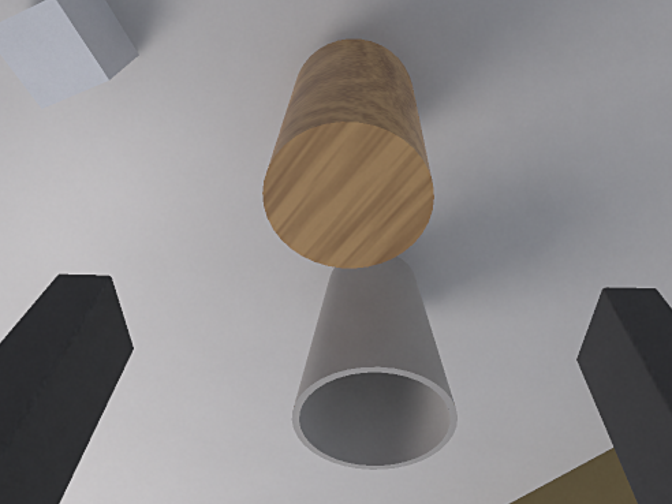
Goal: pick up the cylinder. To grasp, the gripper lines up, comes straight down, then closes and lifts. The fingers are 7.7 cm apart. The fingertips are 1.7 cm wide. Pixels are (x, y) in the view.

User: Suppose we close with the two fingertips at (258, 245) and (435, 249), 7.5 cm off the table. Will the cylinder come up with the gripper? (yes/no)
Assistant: no
